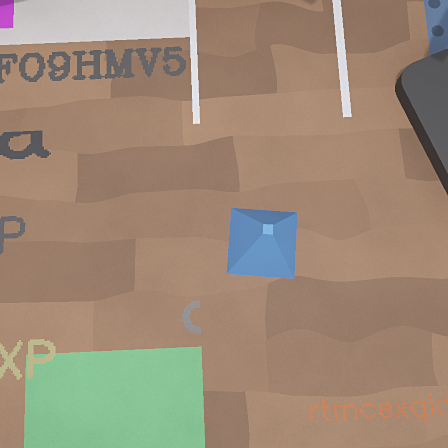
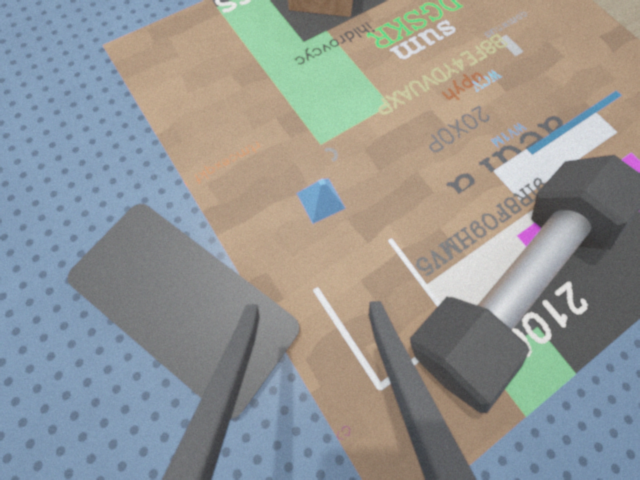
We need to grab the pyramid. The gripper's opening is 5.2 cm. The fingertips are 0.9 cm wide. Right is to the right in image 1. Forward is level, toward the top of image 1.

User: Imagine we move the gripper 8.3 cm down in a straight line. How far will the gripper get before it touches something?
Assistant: About 6.8 cm
